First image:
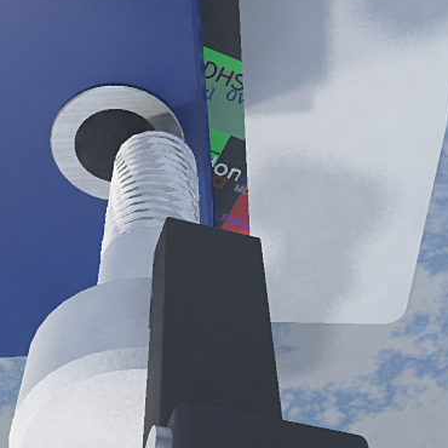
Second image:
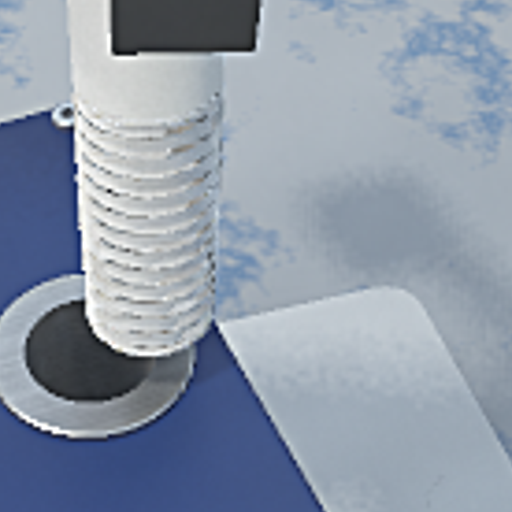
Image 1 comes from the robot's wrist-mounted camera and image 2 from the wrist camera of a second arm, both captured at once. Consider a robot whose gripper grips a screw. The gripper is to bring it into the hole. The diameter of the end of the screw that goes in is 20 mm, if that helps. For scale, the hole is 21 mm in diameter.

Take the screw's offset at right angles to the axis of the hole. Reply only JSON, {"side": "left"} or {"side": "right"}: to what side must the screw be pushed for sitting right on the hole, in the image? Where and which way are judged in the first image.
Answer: {"side": "left"}
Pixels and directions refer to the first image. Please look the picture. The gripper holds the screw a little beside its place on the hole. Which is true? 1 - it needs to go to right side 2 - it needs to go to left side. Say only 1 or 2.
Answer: 2
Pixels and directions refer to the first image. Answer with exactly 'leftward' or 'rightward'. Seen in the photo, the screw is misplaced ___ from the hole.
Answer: rightward
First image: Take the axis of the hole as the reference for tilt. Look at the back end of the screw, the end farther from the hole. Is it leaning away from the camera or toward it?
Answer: Toward it
